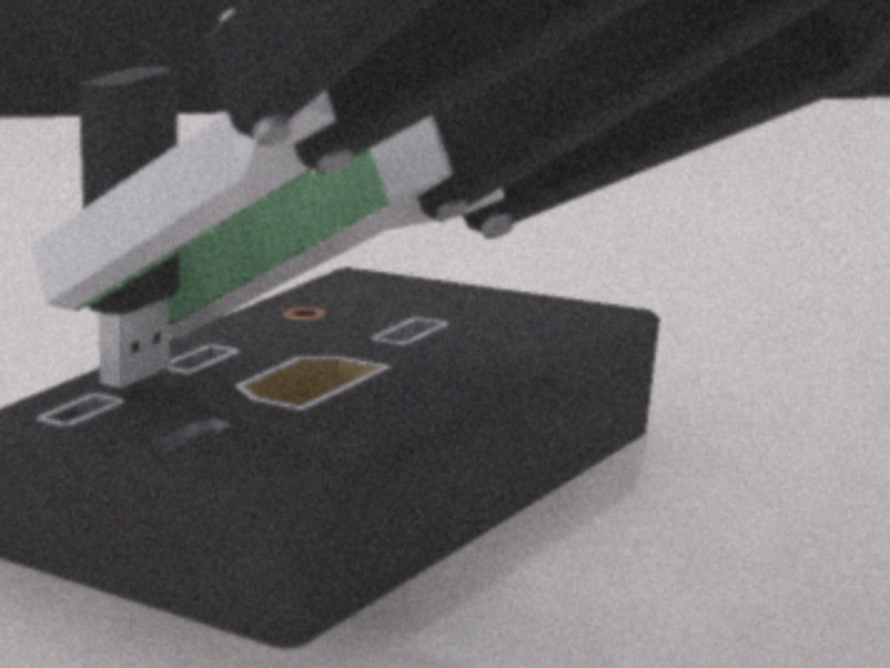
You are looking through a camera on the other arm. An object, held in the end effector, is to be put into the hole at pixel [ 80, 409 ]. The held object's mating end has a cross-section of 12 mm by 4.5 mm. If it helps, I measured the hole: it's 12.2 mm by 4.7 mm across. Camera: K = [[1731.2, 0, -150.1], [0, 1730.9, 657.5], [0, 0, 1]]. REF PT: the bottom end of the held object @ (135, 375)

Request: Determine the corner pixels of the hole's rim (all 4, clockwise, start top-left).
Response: (43, 418), (94, 396), (118, 401), (66, 423)

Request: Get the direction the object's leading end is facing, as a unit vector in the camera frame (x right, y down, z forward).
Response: [0.10, 0.89, 0.45]

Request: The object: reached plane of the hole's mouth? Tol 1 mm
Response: no

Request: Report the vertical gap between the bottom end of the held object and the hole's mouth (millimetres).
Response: 2.6 mm

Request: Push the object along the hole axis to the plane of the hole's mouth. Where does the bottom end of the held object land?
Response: (135, 391)

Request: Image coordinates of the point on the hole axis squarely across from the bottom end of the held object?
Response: (80, 393)

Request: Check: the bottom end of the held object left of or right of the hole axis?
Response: right

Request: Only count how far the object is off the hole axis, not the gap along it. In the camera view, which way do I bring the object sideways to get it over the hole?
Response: To the left

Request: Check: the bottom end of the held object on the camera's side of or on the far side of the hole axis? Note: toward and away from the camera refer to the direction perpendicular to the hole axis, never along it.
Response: far side

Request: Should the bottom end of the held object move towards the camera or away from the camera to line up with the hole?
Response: towards

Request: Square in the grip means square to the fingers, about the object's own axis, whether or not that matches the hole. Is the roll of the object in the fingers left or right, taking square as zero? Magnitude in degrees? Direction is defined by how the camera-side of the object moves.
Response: 0 degrees

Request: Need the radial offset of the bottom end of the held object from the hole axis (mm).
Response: 11.2 mm
